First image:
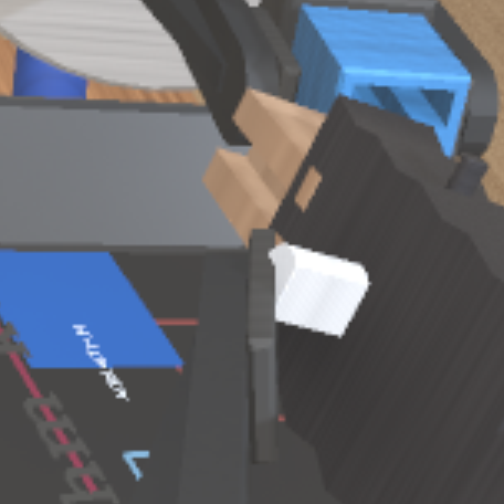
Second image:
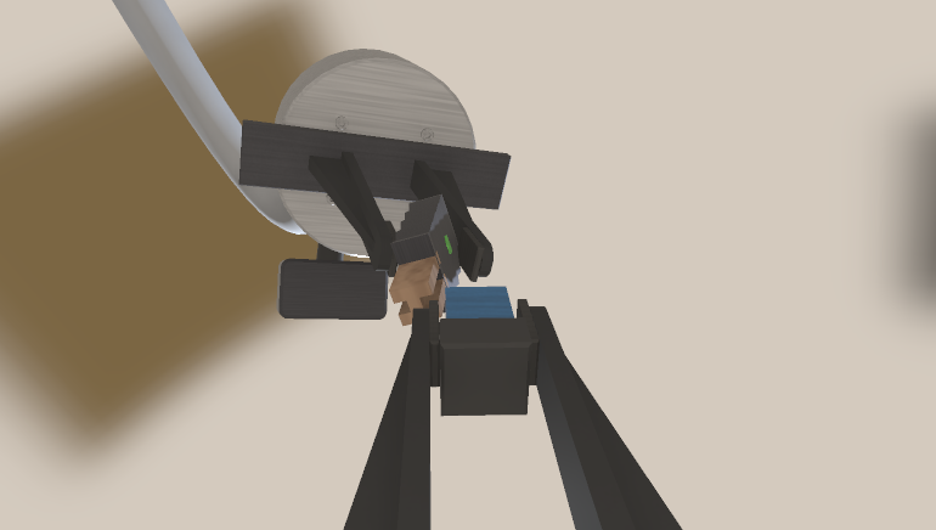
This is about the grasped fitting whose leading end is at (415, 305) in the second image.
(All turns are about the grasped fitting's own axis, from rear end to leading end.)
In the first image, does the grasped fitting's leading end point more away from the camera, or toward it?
Away

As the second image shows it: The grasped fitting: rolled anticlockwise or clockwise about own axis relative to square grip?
Anticlockwise

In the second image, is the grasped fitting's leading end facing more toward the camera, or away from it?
Toward
